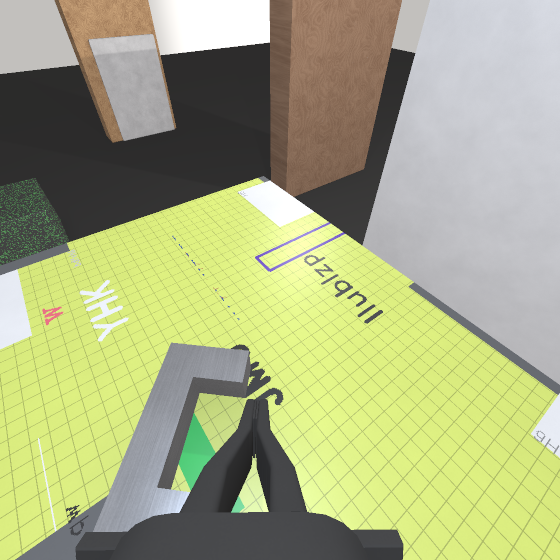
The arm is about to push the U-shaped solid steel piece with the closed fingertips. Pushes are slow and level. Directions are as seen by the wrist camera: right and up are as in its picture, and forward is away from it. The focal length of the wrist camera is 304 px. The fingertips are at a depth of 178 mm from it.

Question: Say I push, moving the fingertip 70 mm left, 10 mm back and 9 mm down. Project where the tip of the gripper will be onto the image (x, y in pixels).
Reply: (129, 442)

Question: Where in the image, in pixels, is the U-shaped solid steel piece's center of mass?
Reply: (180, 432)

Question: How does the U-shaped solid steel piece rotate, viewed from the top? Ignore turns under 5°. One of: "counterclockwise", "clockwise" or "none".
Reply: none

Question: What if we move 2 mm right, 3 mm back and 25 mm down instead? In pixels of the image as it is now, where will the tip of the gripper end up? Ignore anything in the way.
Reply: (260, 462)
